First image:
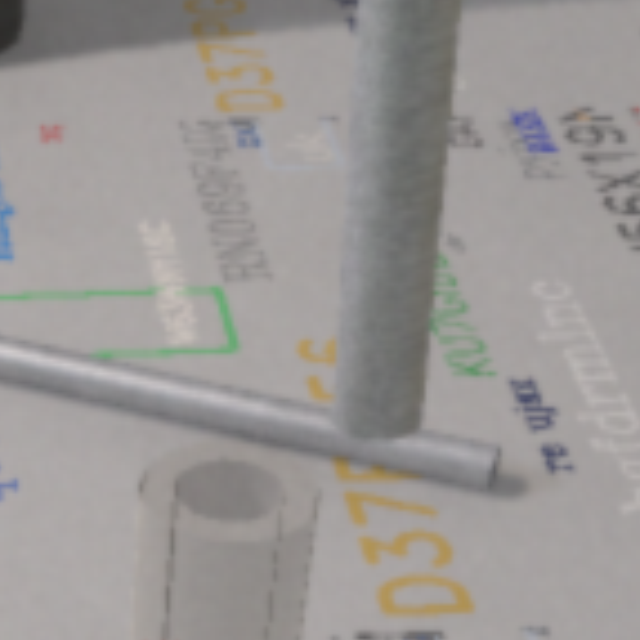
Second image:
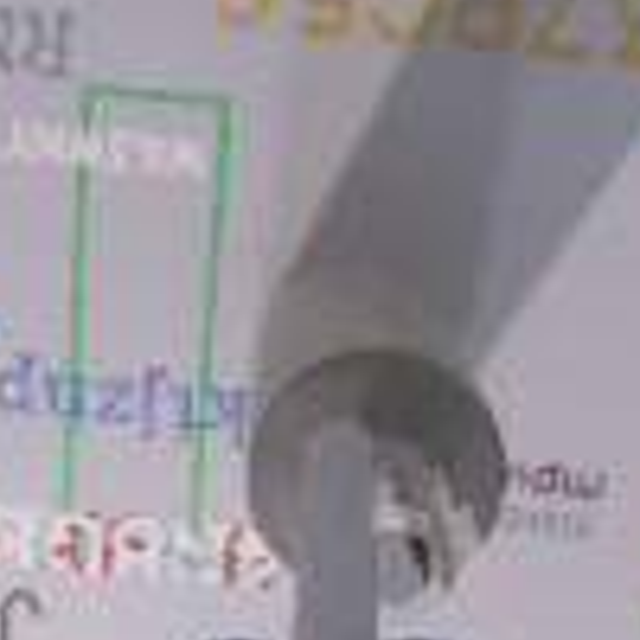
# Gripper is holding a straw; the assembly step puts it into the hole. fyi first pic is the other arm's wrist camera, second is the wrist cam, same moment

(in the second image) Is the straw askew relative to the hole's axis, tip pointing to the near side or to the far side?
Near side
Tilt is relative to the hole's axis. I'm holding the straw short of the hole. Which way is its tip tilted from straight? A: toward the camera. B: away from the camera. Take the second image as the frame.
A
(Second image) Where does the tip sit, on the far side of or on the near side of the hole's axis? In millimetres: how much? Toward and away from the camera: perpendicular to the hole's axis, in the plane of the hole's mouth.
14.8 mm to the near side
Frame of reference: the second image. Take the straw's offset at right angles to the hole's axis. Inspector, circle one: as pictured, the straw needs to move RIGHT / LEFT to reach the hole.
Right
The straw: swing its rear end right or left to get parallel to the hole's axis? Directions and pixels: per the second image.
Right
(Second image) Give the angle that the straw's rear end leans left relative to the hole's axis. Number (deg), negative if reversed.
2.9
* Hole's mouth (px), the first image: [229, 490]
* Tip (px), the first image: [376, 418]
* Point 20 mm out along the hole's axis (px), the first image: [251, 262]
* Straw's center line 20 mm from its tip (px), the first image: [394, 187]
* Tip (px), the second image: [340, 451]
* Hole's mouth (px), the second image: [393, 567]
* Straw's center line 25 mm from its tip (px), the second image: [338, 527]
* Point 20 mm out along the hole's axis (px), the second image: [404, 626]
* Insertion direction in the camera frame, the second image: [0.00, -0.38, 0.92]
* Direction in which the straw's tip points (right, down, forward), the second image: [0.04, -0.43, 0.90]
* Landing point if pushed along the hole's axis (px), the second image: [340, 447]
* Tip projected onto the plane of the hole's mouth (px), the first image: [374, 433]
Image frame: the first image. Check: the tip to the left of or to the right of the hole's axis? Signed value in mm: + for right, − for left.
11.2
